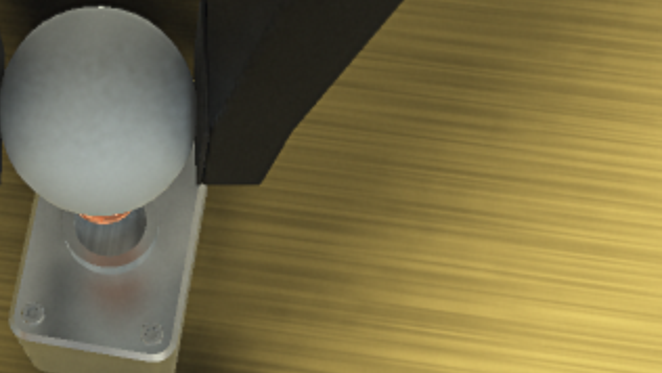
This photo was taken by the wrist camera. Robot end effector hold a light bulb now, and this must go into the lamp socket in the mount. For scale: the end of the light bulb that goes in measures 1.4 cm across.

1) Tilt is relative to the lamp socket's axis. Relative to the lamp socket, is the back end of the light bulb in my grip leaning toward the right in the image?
Yes

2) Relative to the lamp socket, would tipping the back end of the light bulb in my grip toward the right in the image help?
No

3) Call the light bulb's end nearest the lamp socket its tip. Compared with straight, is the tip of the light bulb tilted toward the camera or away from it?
The tip is tilted 3° away from the camera.

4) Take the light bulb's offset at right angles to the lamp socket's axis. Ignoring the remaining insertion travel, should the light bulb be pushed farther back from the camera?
Yes.

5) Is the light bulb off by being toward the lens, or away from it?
Toward the lens, 1.6 mm.

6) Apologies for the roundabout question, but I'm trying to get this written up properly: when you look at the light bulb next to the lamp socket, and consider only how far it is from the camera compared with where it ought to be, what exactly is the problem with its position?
It's too close to the camera
